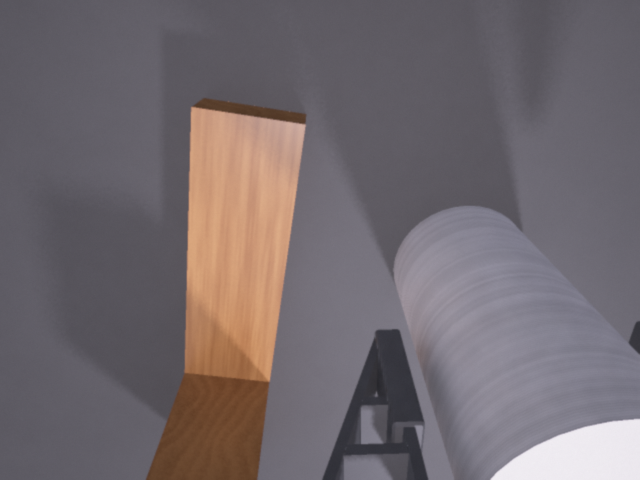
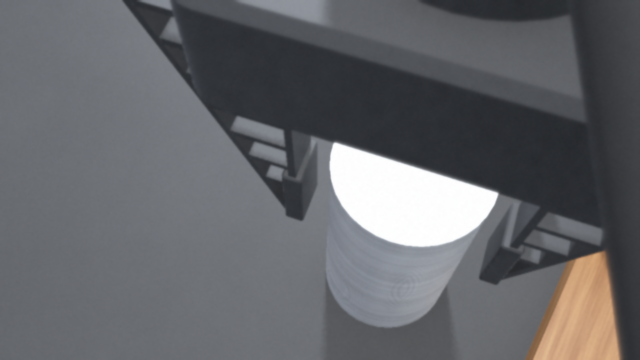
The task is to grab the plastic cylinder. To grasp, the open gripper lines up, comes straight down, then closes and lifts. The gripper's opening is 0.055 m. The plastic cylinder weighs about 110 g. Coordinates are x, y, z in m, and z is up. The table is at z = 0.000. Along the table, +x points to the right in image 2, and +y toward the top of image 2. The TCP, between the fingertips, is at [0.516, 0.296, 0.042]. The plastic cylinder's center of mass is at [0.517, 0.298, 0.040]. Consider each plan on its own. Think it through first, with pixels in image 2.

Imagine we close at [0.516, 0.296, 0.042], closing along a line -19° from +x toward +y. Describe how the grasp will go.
Open fingertips: [310, 202] and [483, 258]
Their height above the table: 0.042 m
Way in: clear.
The fingers overlap it by 0.038 m from their tips.
Width at the pads: 0.042 m
Once gripped, the pads press on it head-on.
Weight: about 110 g
Center of mass: [397, 226], 0.002 m horizontally from the middle of where it's gripped
The pads can hold that.
Answer: It's held firmly, and lifts cleanly.

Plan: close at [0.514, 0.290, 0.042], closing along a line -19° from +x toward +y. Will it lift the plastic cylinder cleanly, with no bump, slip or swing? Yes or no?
Open fingertips: [303, 220] and [477, 277]
Their height above the table: 0.042 m
Way in: clear.
The fingers overlap it by 0.039 m from their tips.
Width at the pads: 0.042 m
Once gripped, the pads press on it about 5° from head-on.
Weight: about 110 g
Center of mass: [397, 226], 0.009 m horizontally from the middle of where it's gripped
The pads can hold that.
Answer: Yes

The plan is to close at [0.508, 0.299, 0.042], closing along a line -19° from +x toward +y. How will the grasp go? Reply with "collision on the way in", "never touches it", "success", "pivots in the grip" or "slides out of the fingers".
Open fingertips: [283, 194] and [453, 249]
Their height above the table: 0.042 m
Way in: a finger hits the plastic cylinder at [478, 217].
Answer: collision on the way in

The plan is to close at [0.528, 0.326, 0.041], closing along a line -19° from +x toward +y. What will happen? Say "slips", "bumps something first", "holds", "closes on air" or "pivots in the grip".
Open fingertips: [347, 121] and [509, 170]
Their height above the table: 0.041 m
Way in: clear.
Between the pads: nothing. They close 0.003 m to the side of it.
Answer: closes on air
